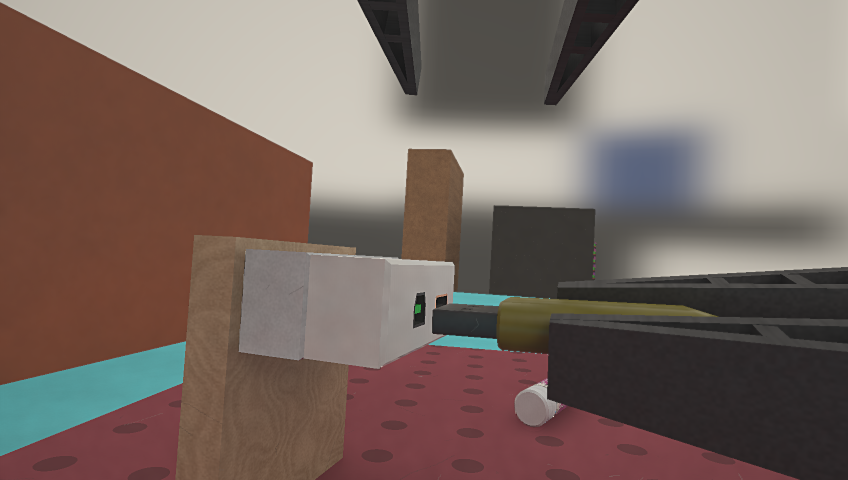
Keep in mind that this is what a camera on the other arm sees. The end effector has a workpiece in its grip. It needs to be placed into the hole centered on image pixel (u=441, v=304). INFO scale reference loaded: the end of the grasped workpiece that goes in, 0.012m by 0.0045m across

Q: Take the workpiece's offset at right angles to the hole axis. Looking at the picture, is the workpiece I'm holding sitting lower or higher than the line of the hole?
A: lower
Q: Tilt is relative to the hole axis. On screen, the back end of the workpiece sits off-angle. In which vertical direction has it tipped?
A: Up
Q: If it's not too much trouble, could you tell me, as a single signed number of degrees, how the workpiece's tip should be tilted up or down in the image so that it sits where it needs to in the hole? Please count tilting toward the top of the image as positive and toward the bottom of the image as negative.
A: +2°
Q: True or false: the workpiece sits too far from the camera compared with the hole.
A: False
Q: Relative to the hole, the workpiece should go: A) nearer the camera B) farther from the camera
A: B
